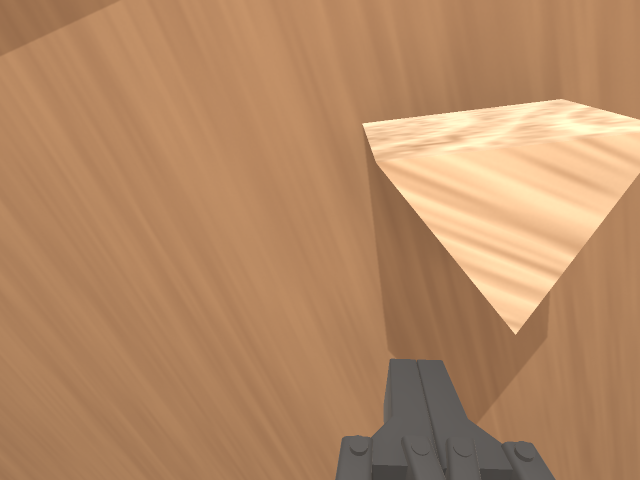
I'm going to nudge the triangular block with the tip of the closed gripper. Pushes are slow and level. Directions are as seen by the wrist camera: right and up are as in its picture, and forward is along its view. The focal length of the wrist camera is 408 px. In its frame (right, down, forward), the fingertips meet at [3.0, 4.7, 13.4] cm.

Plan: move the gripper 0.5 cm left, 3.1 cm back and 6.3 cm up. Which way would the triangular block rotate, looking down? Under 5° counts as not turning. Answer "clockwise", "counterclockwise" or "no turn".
clockwise

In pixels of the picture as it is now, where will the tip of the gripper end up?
[421, 175]
